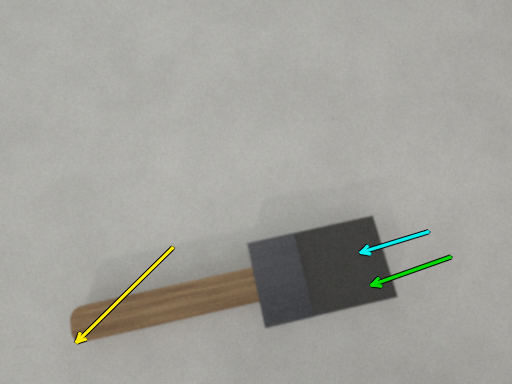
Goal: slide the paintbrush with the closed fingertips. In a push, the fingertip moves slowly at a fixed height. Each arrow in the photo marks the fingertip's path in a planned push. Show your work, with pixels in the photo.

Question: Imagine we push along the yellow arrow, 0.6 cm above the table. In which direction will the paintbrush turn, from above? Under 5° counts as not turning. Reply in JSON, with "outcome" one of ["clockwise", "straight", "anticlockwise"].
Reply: Center of mass: (259, 282)
Path: (172, 248) to (77, 341)
Looking along the push, its line passes 4.8 cm right of the center of mass.
Pushing on the right turns it counterclockwise.
Answer: {"outcome": "anticlockwise"}
